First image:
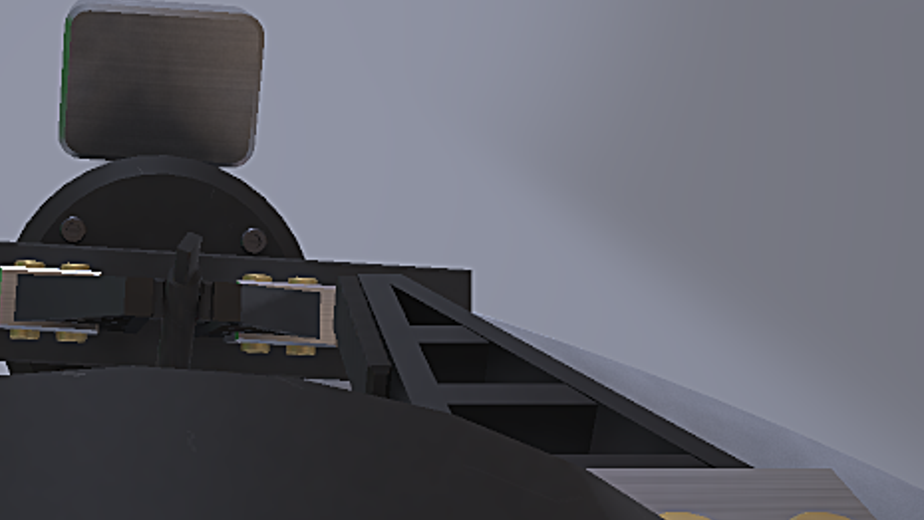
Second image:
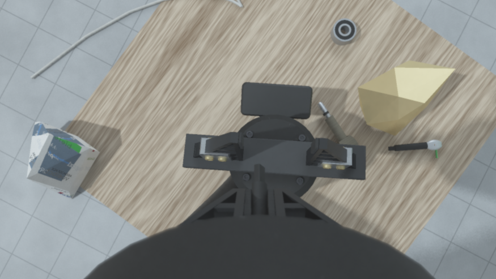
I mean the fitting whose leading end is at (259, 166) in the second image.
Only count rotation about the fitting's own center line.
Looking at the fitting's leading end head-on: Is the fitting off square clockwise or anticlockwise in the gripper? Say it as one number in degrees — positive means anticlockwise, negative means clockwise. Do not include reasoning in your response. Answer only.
-27
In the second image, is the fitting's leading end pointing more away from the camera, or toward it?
away
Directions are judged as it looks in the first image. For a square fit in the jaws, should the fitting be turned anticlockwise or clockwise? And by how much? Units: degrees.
27° anticlockwise
